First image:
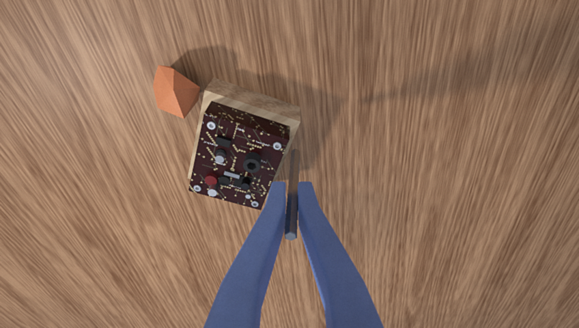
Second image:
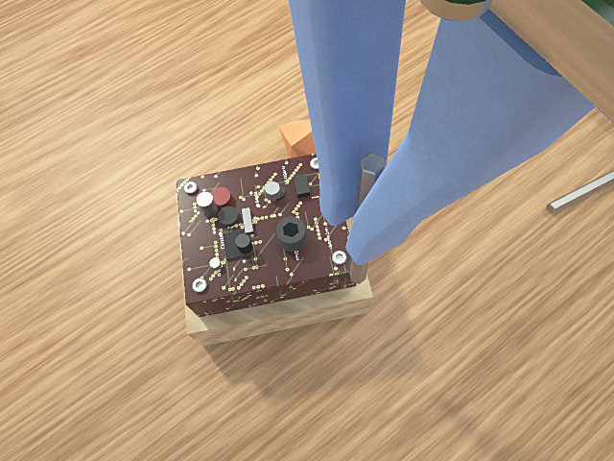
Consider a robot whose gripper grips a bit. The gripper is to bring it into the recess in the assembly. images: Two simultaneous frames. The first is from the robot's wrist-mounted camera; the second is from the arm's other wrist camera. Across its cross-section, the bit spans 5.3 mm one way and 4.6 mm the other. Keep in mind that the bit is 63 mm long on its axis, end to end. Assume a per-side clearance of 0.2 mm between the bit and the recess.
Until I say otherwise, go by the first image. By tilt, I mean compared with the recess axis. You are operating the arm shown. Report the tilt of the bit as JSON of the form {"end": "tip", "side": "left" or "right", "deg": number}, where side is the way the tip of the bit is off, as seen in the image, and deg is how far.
{"end": "tip", "side": "right", "deg": 2}

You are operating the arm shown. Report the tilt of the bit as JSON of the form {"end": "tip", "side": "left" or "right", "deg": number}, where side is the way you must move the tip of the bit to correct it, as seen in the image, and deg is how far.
{"end": "tip", "side": "left", "deg": 2}

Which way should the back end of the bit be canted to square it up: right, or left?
It should be canted right.

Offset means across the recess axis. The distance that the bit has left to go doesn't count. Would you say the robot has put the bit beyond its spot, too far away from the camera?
No

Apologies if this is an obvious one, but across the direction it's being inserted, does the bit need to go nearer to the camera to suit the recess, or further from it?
further

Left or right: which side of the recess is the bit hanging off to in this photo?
right

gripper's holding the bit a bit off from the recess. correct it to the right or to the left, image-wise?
to the left

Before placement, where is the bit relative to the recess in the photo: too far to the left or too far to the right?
It's too far to the right.
